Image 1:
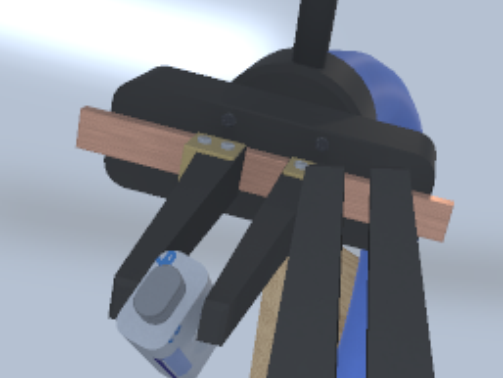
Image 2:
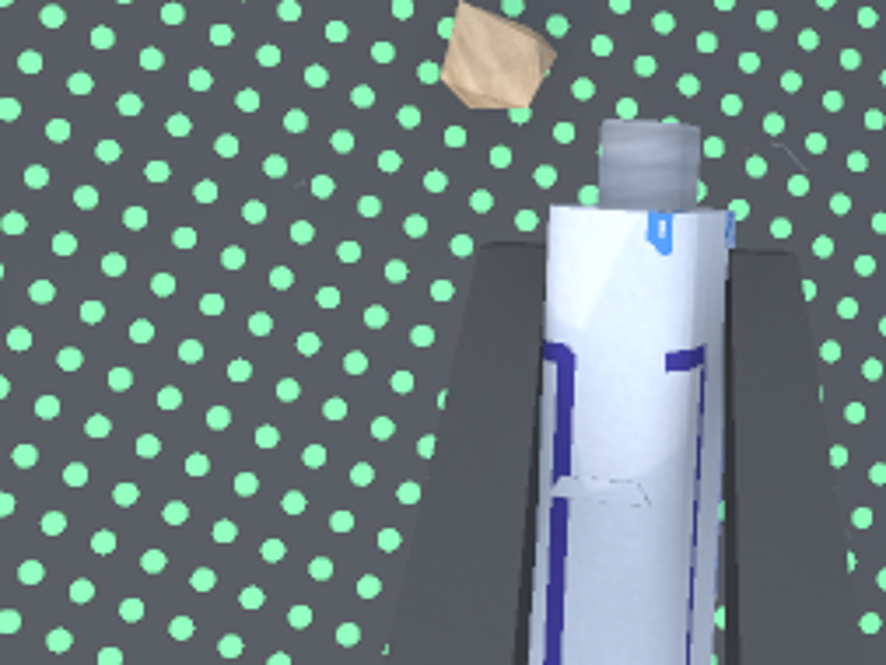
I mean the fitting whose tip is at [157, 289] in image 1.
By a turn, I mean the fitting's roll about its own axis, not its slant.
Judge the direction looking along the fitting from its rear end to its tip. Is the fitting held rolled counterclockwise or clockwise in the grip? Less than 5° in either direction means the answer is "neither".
counterclockwise
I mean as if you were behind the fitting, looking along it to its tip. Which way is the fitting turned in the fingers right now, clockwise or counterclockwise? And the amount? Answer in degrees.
counterclockwise, 15°
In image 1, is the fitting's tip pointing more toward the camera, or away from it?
toward
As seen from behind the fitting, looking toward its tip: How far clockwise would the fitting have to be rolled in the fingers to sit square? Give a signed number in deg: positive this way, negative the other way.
+15
